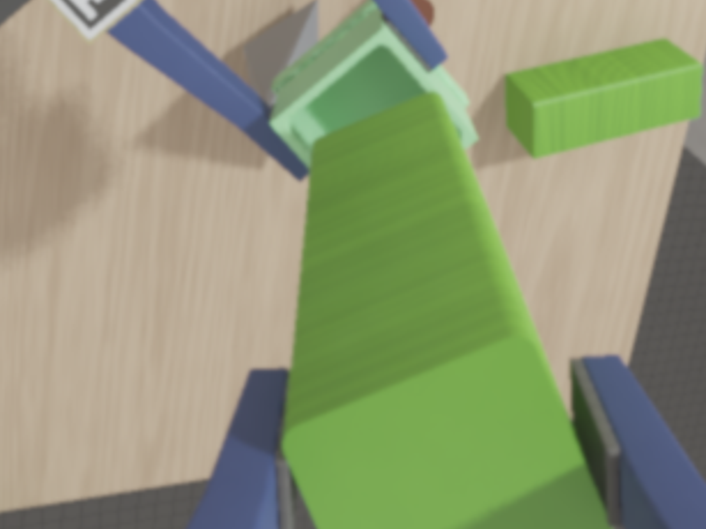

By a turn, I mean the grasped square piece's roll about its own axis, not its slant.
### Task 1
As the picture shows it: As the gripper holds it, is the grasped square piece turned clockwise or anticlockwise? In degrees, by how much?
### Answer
anticlockwise, 20°
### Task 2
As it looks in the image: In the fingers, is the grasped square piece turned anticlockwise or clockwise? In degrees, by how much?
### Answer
anticlockwise, 20°
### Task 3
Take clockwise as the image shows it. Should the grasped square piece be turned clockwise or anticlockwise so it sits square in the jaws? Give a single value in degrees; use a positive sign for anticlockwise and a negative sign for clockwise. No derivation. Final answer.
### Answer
-20
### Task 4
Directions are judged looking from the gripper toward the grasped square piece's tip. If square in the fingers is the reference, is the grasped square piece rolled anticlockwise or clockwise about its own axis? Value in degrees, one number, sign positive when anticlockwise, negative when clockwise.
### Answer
20
